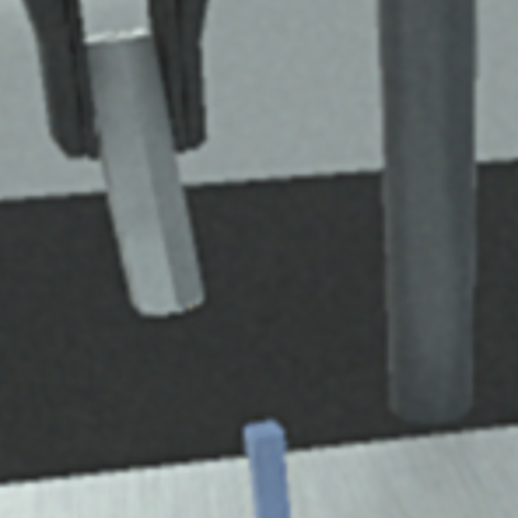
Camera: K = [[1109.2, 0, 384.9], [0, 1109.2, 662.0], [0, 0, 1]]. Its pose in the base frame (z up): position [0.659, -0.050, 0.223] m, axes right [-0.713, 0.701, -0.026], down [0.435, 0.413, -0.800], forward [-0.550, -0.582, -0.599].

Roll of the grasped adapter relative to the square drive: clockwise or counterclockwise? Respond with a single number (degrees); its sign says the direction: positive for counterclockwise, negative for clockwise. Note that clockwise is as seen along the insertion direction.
0

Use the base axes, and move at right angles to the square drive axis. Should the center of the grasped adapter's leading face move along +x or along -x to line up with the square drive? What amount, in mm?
3 mm -x

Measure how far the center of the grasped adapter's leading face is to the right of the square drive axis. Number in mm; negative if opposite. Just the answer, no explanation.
-16

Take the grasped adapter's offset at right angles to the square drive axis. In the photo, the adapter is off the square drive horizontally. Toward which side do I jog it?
The right side

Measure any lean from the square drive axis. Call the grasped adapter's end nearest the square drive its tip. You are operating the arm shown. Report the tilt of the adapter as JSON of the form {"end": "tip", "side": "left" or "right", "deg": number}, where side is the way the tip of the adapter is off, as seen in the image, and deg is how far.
{"end": "tip", "side": "right", "deg": 4}

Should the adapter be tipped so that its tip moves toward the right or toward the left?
Its tip should move toward the left.

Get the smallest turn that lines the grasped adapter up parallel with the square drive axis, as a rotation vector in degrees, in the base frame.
[-4, -2, 0]

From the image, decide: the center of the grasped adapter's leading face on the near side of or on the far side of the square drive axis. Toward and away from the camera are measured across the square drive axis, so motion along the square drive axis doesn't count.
far side

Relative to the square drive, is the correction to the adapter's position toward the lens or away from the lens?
Toward the lens

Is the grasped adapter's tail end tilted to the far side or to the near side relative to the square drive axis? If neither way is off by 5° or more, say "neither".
neither

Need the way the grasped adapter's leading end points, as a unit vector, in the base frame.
[-0.03, 0.07, -1.00]
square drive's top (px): [263, 430]
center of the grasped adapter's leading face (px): [168, 302]
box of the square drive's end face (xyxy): [243, 421, 284, 439]
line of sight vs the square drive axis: 65°
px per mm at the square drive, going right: 5.0
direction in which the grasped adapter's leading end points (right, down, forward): [0.10, 0.81, 0.57]
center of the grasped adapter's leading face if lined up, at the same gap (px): [253, 326]
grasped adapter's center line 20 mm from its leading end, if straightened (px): [153, 197]
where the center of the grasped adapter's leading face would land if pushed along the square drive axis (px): [183, 403]
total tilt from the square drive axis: 5°
